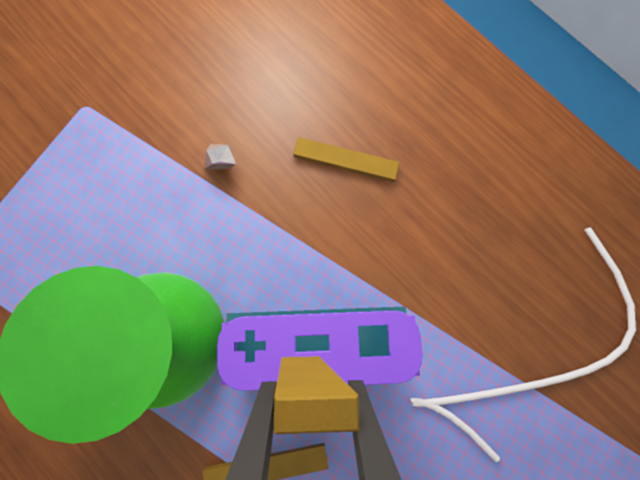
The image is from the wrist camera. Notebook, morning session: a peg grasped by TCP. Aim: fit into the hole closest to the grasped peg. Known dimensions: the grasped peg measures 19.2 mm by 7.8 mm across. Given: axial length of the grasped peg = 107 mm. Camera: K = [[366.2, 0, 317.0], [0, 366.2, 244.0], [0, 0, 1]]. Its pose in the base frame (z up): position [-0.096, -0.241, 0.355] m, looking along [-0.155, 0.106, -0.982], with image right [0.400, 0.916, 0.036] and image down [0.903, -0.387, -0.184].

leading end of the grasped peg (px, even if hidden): (300, 364)
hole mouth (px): (312, 343)
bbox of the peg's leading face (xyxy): [282, 357, 318, 371]
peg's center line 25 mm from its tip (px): (302, 370)
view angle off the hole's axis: 5 degrees
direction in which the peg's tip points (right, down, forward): [-0.08, 0.21, 0.97]
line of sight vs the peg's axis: 6 degrees
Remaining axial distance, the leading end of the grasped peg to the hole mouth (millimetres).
Unclear when looking along the axis: probably 24 to 48 mm. A side view would help.
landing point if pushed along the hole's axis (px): (301, 355)
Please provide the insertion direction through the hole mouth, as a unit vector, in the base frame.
[0.00, 0.00, -1.00]
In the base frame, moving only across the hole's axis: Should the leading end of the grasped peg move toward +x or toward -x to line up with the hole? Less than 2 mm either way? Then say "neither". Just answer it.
-x
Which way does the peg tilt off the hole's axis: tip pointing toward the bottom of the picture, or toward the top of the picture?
down
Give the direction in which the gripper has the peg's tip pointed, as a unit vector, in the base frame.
[0.01, -0.05, -1.00]
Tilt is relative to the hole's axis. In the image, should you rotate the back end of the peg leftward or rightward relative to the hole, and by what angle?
Leftward, 3°
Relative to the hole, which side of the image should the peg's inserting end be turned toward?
Right
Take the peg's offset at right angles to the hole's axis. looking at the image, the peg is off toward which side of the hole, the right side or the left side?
the left side
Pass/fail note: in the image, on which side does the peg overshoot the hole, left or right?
Left
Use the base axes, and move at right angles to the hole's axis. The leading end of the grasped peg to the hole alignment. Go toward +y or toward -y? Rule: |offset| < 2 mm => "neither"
+y
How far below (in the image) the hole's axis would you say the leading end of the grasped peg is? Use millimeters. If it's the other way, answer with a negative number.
7.0
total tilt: 3 degrees
